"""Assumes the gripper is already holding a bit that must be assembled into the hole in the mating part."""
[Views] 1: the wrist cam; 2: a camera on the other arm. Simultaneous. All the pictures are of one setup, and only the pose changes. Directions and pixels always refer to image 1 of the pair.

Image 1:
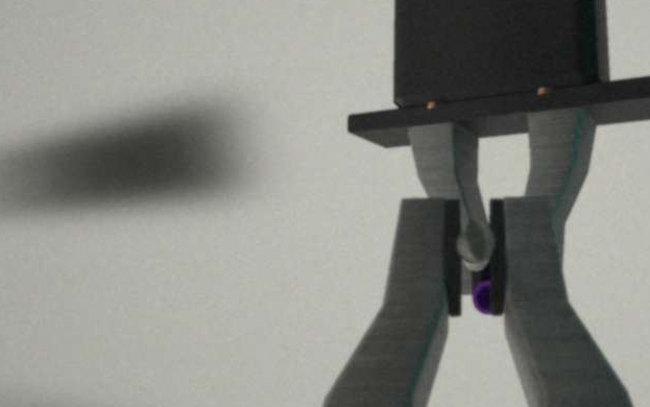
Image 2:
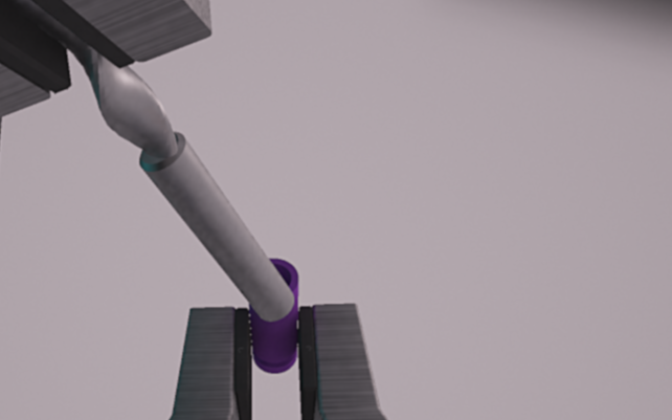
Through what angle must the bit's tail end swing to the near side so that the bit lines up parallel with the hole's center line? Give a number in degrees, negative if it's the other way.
-22
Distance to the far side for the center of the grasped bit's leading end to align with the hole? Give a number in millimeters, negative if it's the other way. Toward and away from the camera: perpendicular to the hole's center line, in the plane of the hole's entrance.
-0.3
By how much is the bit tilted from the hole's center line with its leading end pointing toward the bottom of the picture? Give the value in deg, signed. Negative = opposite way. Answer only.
0
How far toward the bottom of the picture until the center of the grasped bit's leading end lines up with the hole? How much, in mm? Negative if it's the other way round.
10.2

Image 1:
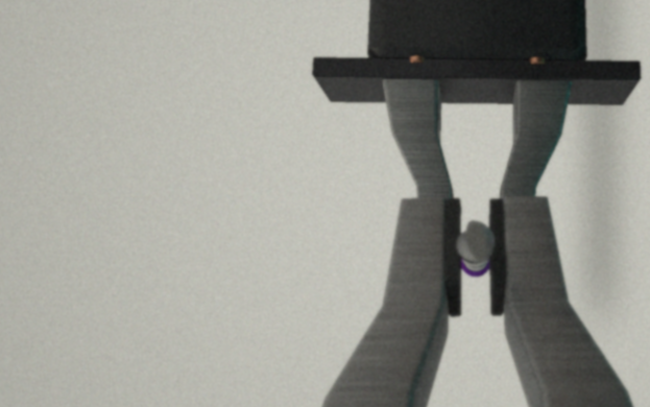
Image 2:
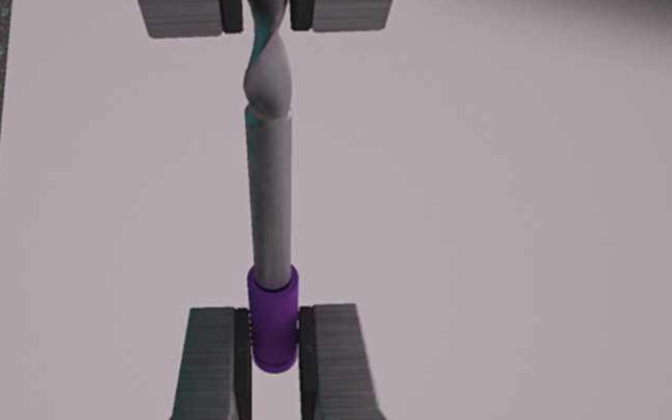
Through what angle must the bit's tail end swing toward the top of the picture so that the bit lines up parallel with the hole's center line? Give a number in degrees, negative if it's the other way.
0
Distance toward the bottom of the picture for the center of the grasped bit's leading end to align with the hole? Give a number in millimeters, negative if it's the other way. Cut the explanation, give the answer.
0.0
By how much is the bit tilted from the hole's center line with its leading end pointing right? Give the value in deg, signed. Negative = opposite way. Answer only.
0
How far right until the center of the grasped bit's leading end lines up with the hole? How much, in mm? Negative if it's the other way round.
0.0

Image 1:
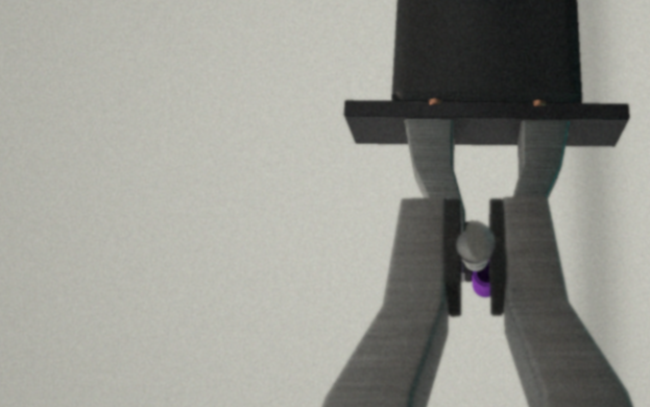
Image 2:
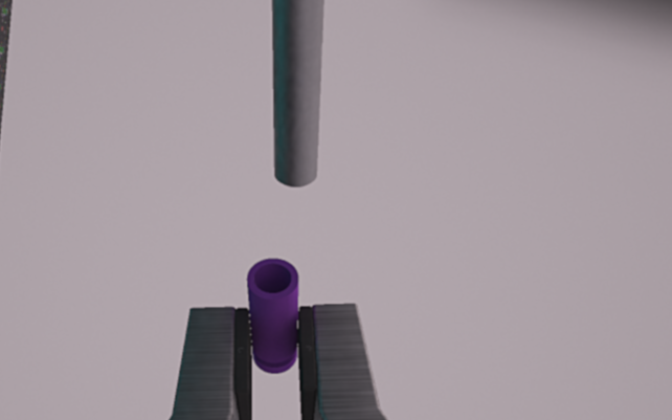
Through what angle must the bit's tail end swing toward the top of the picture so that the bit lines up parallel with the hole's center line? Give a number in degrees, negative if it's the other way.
8
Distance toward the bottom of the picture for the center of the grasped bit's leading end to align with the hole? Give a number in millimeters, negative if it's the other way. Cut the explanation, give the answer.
-0.3
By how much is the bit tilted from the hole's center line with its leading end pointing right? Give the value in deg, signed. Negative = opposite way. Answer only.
0
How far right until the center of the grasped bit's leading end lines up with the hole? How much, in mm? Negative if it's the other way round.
3.6

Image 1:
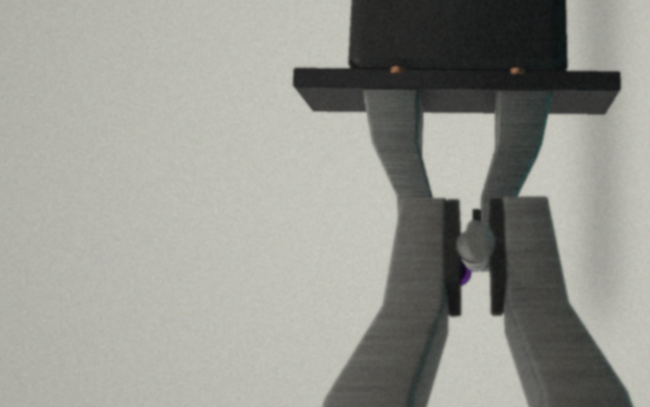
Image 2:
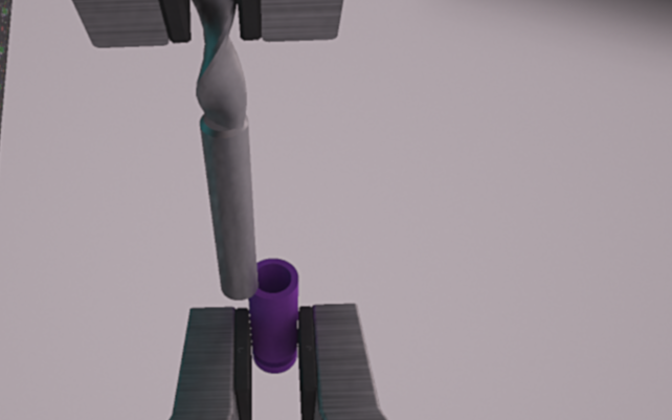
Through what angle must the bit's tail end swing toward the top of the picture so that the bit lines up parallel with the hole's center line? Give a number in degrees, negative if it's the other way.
0
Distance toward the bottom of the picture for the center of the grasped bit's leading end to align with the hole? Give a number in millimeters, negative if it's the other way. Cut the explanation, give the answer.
2.8
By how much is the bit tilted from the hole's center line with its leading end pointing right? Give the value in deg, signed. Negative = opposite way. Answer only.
0
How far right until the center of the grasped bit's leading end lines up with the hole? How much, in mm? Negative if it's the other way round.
-5.6

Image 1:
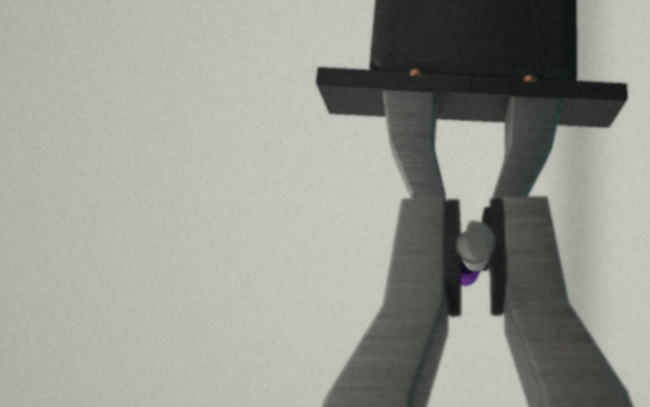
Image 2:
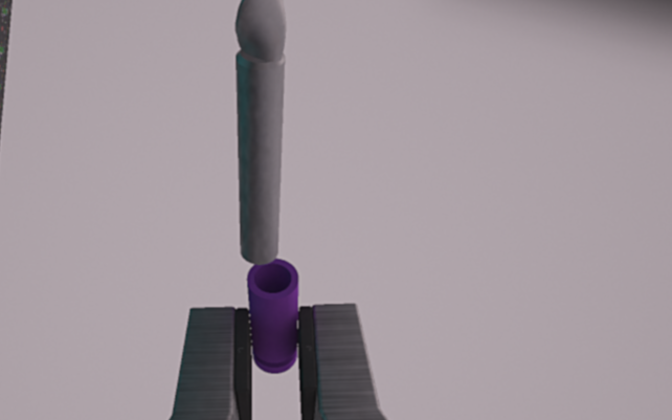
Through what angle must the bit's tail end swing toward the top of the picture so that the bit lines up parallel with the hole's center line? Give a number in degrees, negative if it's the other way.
5
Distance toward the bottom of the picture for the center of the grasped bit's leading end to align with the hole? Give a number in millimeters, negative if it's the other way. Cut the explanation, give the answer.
0.1
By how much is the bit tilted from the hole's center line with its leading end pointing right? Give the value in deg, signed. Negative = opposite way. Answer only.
2
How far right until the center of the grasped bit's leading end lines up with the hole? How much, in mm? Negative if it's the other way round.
-2.1
